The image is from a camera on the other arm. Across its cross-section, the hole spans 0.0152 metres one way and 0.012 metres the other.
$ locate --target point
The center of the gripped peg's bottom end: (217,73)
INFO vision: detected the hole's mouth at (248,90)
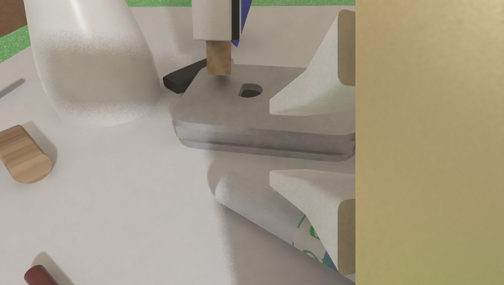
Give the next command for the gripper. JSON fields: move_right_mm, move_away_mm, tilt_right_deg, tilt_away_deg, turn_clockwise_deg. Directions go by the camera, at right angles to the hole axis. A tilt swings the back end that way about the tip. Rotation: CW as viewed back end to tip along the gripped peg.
{"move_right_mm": 15.8, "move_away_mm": -14.5, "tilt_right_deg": -4, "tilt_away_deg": -18, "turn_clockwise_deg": 0}

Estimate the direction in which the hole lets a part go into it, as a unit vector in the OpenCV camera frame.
[0.03, 0.78, 0.63]

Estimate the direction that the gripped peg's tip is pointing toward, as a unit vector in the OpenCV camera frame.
[-0.02, 0.94, 0.35]

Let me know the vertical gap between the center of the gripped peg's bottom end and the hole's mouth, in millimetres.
4

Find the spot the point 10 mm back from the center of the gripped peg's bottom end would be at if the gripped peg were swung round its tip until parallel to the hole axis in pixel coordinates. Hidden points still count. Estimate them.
(216,56)

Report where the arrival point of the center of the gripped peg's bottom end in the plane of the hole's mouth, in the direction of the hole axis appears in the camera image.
(218,79)
